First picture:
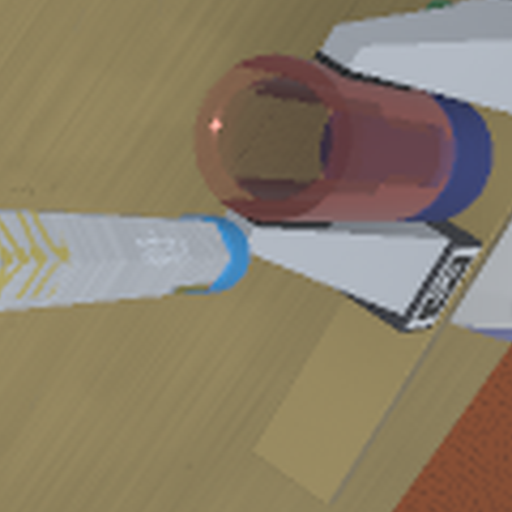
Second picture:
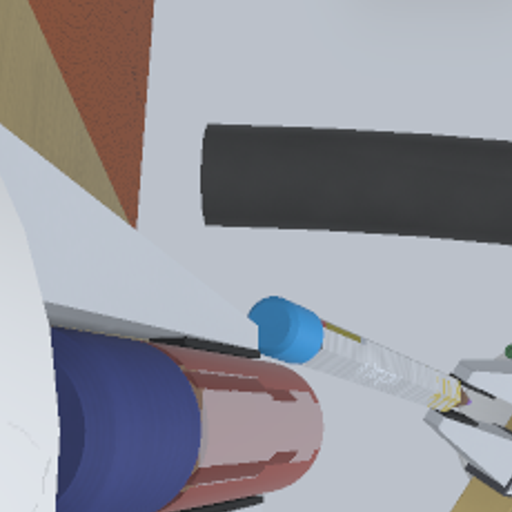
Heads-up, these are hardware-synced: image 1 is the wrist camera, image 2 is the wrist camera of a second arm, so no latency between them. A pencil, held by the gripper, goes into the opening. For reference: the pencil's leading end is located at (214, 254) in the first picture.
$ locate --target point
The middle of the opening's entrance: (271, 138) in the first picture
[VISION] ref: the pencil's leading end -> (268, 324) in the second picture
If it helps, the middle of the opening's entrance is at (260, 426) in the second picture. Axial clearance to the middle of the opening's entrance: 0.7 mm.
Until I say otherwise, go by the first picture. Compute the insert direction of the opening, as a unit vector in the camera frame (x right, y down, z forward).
[0.45, -0.02, 0.89]
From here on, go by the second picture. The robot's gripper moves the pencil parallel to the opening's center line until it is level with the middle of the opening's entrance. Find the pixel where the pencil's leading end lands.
(267, 324)
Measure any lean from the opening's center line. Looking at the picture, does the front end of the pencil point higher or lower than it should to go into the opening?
higher
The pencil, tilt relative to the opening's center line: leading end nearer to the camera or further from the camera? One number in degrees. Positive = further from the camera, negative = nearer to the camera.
8
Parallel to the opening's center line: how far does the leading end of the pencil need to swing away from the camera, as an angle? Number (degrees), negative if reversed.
-8
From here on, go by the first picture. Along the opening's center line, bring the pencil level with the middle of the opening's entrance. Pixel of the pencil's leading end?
(216, 254)
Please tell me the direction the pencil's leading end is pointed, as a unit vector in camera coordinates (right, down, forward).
[0.30, -0.02, 0.95]
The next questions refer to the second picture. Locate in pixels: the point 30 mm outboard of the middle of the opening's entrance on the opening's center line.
(316, 426)
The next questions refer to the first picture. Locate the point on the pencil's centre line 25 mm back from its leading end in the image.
(162, 255)
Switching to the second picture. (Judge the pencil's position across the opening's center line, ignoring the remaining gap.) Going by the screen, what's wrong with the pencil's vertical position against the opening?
It's high
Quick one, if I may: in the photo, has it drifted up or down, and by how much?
Up, 16 mm
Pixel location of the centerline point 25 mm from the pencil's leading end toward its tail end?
(332, 349)
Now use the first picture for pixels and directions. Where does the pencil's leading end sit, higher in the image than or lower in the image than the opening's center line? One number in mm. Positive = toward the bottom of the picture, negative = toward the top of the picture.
14
